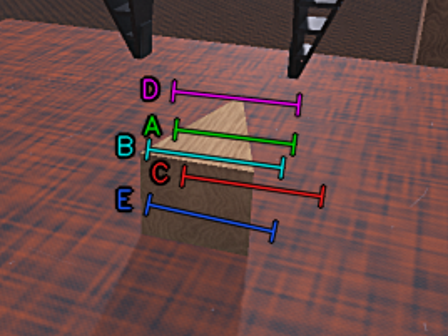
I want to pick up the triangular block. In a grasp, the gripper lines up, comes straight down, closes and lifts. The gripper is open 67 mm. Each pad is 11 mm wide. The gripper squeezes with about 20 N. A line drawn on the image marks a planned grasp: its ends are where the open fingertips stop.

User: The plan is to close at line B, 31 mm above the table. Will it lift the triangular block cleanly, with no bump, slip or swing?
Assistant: Yes
